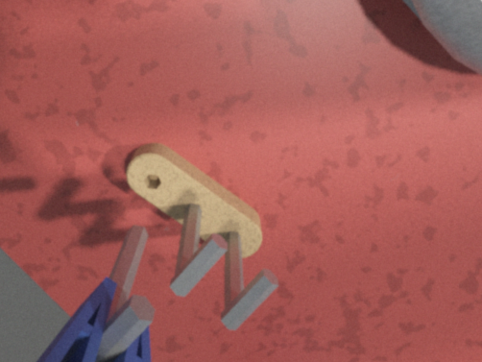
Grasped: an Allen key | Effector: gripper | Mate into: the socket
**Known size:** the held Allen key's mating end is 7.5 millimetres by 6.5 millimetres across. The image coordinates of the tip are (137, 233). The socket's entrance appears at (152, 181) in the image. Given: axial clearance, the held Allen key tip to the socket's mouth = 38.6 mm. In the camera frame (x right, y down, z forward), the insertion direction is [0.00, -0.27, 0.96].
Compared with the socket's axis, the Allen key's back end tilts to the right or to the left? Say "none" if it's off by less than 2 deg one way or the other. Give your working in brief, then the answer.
Tip at (137, 233)
30 mm back along its center line: (117, 288)
If it were straight, that would be at (119, 290)
The difference has a component of 1.9 px to the left
At about 3.45 px/mm, that's 1.9 / 3.45 = 0.6 mm
Its back end leans asin(0.6 / 30) = 1° that way, so its tip points to the right
Answer: none
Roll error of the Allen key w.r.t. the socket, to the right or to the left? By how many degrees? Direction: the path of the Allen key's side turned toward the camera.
Right, 2 deg
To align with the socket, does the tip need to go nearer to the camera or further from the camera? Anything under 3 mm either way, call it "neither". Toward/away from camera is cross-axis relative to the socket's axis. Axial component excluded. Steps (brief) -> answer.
Tip at (137, 233), socket at (152, 181)
Gap along the axis ≈ 38.6 mm
Pushed straight in, it lands at (154, 183)
Its miss has a component of 1.2 px further from the camera
Scale that way ≈ 2.1 px/mm
Offset = 1.2 / 2.1 = 0.6 mm
Answer: neither
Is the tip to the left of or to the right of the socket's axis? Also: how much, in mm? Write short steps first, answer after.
Tip at (137, 233), socket at (152, 181)
Gap along the axis ≈ 38.6 mm
Pushed straight in, it lands at (154, 183)
Its miss has a component of 1.9 px to the right
Scale that way ≈ 2.32 px/mm
Offset = 1.9 / 2.32 = 0.8 mm
Answer: Right, 0.8 mm
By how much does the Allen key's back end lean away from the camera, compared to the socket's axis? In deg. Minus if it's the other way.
-1
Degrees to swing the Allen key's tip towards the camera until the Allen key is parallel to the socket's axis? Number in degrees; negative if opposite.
+1
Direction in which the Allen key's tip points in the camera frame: [0.01, -0.25, 0.97]
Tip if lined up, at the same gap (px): (136, 231)
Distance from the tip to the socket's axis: 1.0 mm
